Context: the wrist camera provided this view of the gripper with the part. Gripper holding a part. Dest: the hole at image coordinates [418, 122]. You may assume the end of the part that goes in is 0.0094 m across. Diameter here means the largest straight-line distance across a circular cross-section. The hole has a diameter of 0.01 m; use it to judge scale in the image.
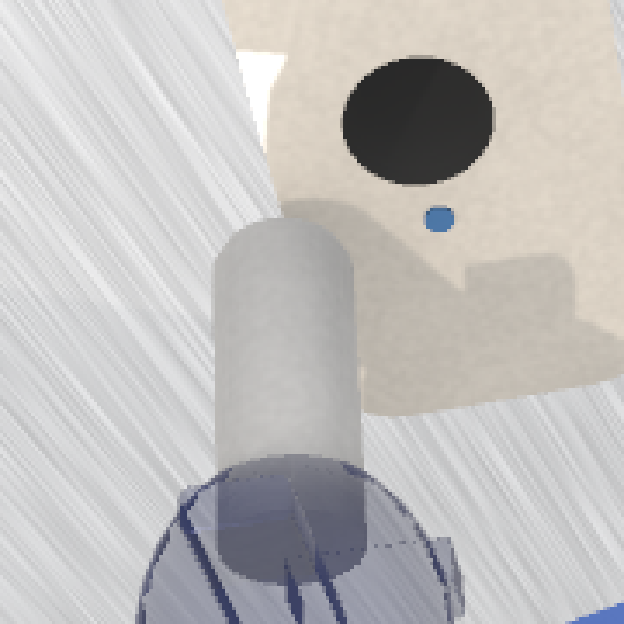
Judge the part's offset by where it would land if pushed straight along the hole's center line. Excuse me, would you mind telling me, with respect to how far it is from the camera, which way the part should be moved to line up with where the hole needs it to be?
Nearer the camera
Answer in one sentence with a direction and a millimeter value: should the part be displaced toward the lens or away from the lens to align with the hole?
It should be displaced 8 mm toward the lens.
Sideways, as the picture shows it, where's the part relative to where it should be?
Too far left
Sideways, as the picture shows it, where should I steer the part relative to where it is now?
Further right
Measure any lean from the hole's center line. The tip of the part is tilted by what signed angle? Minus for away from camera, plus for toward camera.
+14.7°
